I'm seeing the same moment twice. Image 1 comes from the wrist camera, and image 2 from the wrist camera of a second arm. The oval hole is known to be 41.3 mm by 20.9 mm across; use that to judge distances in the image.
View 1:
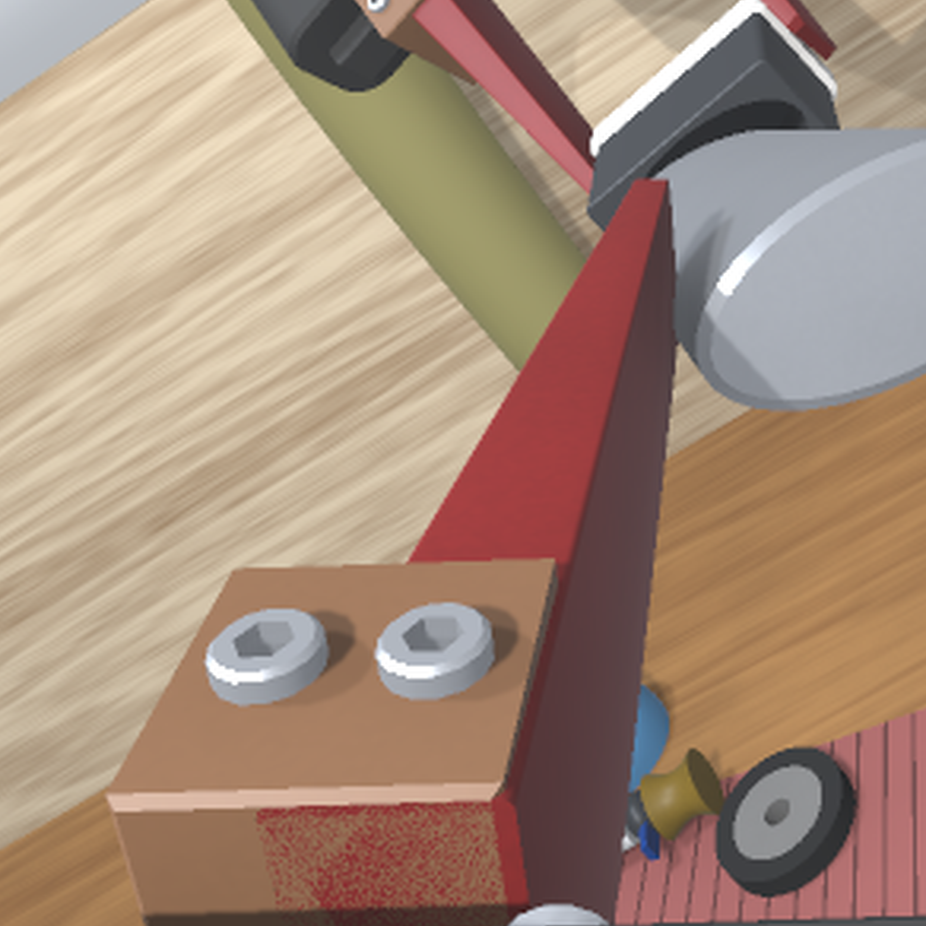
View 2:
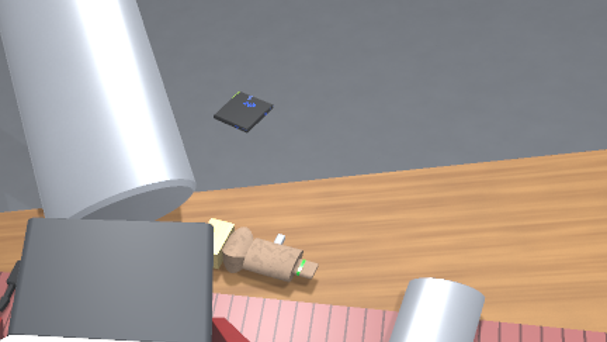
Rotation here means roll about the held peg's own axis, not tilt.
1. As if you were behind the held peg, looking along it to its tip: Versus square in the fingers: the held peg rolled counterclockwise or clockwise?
Counterclockwise
